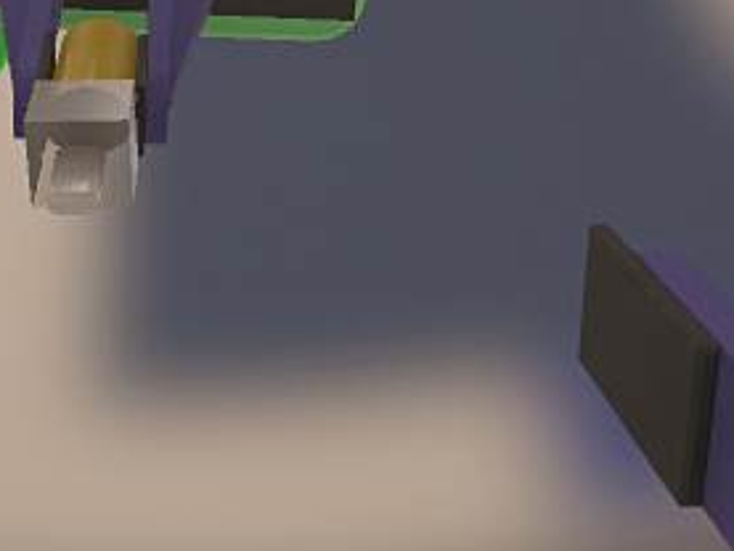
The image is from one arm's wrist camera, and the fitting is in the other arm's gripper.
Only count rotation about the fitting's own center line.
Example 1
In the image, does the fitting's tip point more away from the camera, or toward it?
Toward

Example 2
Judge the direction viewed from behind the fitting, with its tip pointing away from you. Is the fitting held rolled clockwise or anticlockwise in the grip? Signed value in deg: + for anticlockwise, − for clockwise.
-5

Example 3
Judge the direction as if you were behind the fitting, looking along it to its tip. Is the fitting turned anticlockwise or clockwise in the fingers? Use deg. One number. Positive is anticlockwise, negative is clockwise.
-5
